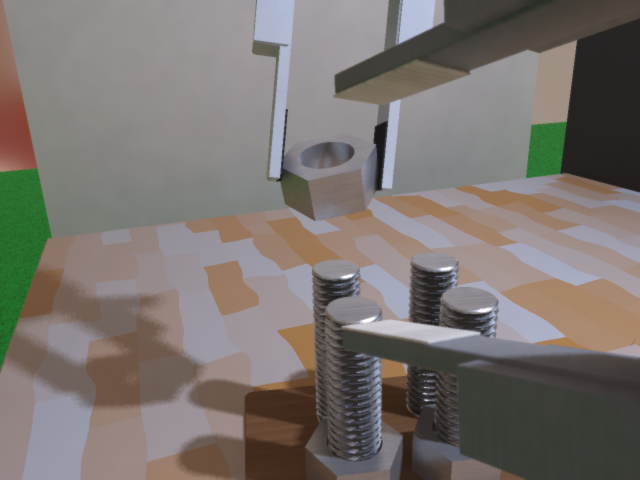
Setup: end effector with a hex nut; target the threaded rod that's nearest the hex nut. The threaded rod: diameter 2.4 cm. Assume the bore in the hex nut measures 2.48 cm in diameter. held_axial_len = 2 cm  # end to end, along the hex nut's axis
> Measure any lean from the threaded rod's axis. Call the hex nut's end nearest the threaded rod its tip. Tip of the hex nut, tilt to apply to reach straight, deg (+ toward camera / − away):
16°
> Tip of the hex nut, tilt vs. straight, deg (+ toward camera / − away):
-16°
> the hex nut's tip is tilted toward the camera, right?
no
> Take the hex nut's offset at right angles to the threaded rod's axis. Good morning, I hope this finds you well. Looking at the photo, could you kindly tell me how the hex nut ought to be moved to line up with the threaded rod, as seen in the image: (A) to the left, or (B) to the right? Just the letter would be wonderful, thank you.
B
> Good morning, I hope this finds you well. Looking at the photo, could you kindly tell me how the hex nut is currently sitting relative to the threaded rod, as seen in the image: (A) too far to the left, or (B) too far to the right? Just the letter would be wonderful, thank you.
A
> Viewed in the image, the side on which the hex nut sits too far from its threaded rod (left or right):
Left
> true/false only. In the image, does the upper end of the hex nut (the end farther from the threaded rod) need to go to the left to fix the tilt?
false
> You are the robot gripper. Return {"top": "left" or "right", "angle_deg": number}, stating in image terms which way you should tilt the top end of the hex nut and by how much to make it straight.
{"top": "right", "angle_deg": 7}
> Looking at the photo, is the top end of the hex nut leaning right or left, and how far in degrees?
Left, 7°
